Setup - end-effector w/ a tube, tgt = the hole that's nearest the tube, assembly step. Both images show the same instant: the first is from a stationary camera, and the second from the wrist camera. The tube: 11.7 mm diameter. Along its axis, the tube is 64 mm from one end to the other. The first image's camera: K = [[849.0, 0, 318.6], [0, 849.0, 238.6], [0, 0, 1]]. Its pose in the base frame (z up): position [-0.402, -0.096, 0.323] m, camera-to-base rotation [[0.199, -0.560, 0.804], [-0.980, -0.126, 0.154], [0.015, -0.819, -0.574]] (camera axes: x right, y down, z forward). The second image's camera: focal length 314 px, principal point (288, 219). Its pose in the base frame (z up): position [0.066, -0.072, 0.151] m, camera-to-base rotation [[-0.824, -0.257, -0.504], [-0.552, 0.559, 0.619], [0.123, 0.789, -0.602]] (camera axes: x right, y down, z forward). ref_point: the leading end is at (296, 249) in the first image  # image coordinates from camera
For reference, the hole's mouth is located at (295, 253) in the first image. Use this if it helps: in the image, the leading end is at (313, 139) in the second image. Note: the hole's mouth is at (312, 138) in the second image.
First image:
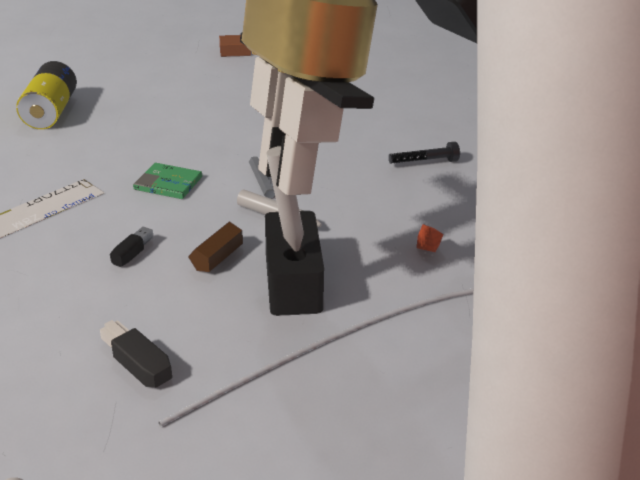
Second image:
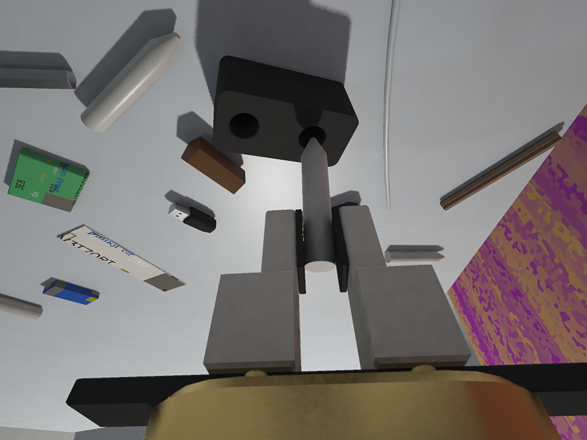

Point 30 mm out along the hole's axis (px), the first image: (295, 210)
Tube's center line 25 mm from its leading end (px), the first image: (289, 213)
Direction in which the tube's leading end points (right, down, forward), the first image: [0.15, 0.84, 0.51]
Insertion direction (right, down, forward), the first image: [-0.02, 0.82, 0.57]
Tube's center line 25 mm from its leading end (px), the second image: (315, 182)
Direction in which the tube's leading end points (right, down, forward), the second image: [0.00, -0.87, 0.50]
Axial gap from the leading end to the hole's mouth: 2.5 mm
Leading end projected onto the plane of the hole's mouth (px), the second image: (312, 136)
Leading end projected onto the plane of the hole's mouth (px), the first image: (296, 253)

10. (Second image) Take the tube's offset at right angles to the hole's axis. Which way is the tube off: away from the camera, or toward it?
toward

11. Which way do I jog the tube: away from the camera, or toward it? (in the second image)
away

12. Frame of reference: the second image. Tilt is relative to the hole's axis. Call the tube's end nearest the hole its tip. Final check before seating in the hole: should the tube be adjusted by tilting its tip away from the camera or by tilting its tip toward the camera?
It should be adjusted by tilting its tip 5° away from the camera.

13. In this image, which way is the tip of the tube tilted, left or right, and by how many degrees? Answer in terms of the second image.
Right, 9 degrees

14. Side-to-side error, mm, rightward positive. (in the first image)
0.9 mm
